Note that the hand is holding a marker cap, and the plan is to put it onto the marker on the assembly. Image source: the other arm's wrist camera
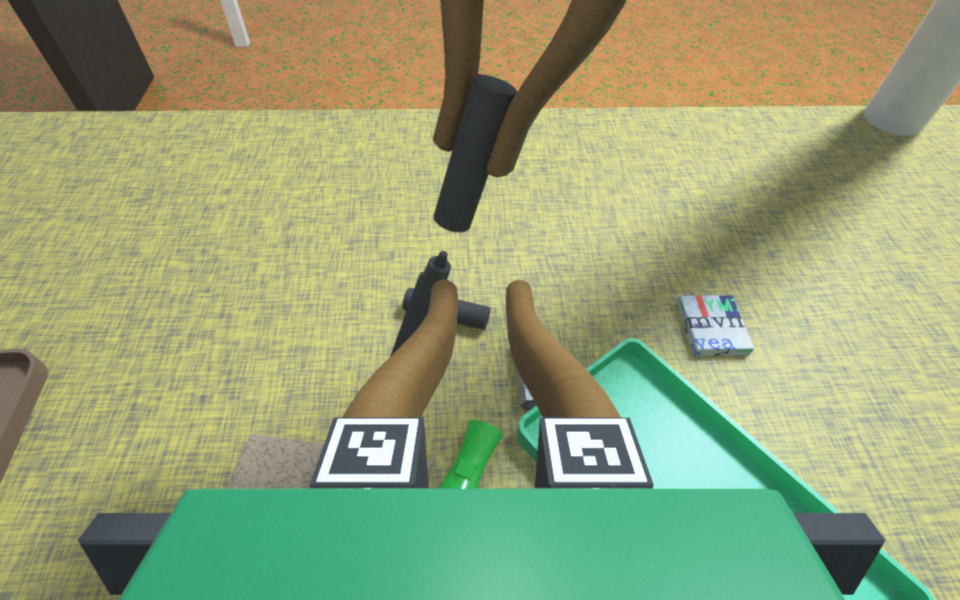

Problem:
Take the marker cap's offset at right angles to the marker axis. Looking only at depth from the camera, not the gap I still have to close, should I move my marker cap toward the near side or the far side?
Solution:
Toward the far side.
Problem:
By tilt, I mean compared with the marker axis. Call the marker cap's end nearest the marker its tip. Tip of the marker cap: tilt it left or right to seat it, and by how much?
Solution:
Left by 3°
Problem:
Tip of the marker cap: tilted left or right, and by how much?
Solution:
Right by 3°
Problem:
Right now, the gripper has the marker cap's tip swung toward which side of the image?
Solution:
Right
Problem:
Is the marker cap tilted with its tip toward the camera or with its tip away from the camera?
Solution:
It's tilted 3° with its tip toward the camera.
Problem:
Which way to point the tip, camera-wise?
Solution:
Away from the camera.
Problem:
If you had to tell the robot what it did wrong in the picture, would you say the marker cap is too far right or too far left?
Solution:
I'd say it's too far left.
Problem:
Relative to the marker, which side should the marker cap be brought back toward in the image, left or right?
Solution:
Right
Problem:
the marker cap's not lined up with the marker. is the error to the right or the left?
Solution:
to the left
